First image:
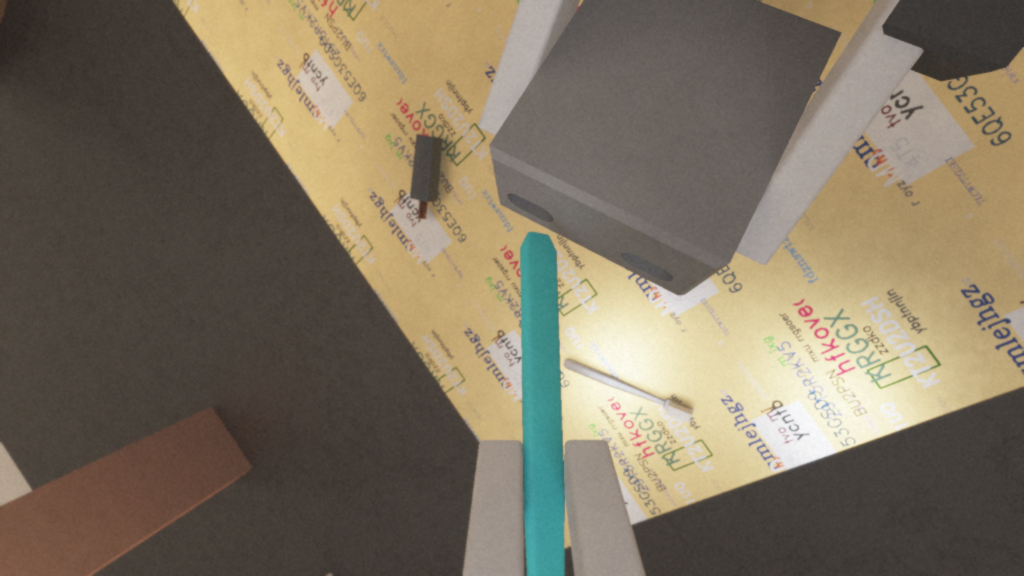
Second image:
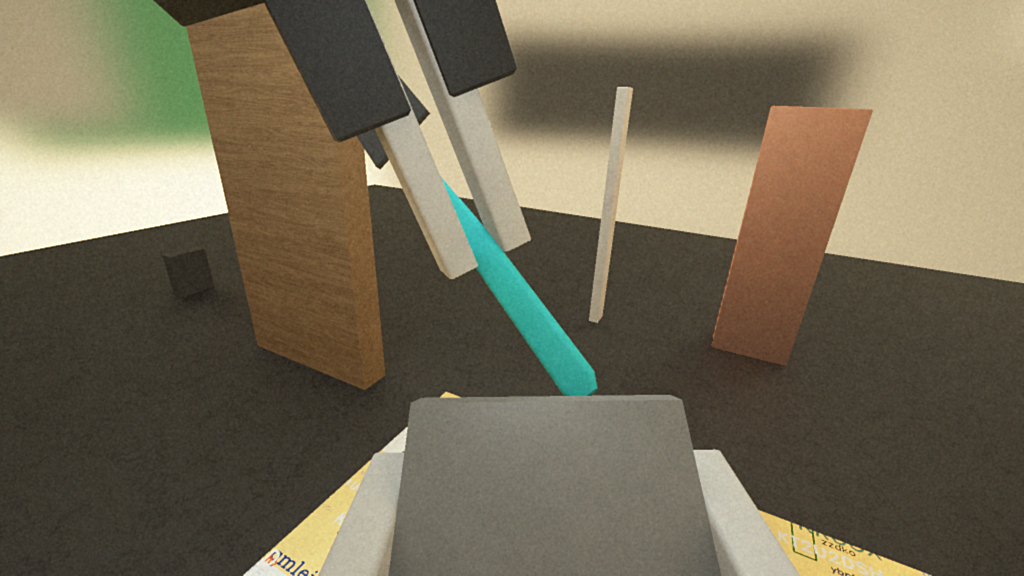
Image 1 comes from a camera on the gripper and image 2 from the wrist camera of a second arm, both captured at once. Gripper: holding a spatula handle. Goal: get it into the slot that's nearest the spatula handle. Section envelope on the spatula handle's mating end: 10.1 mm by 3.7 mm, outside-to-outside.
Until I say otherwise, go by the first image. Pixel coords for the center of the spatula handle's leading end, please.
(538, 234)

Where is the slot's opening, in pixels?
(530, 207)

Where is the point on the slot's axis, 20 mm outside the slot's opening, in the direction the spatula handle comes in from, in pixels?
(490, 273)

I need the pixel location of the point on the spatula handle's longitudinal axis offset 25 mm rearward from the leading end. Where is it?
(540, 334)

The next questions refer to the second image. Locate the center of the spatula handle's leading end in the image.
(588, 396)

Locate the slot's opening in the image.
(612, 418)

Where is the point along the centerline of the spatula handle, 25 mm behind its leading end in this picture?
(534, 322)

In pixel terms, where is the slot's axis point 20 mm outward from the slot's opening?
(602, 343)

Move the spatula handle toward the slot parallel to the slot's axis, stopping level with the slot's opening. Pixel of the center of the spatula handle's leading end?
(590, 417)

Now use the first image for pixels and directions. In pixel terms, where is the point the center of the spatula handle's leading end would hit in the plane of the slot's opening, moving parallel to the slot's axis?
(548, 216)

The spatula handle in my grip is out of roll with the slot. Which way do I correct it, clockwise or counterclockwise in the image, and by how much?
Counterclockwise, by 32°.

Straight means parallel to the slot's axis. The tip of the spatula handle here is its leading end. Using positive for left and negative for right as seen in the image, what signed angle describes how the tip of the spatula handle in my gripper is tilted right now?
30°

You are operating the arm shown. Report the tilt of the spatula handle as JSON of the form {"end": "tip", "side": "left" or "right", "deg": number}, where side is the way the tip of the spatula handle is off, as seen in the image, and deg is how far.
{"end": "tip", "side": "left", "deg": 30}

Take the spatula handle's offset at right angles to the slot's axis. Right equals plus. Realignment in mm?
-5.2 mm

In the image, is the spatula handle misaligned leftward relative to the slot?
No

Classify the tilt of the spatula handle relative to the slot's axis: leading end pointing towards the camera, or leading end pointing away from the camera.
away

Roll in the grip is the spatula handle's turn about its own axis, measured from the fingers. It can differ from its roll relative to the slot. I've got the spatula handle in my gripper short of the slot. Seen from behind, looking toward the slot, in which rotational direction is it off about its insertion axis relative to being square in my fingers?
Clockwise

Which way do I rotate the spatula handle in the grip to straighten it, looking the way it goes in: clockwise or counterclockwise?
counterclockwise

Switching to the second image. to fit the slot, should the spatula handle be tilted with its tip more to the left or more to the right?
left

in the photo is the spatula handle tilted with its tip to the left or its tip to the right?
right
